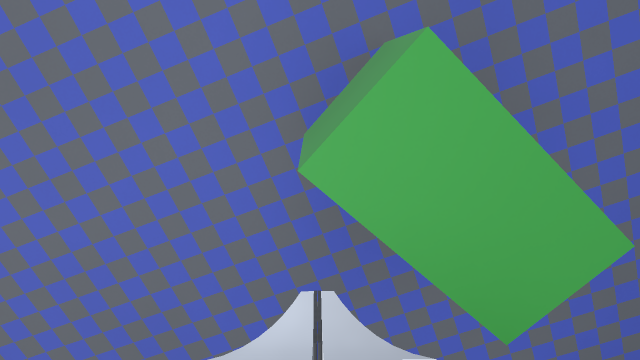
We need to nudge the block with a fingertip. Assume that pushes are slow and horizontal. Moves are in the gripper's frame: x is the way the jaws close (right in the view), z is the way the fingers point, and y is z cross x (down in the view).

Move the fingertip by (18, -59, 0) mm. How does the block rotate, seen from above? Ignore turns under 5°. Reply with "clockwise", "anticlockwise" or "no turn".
clockwise
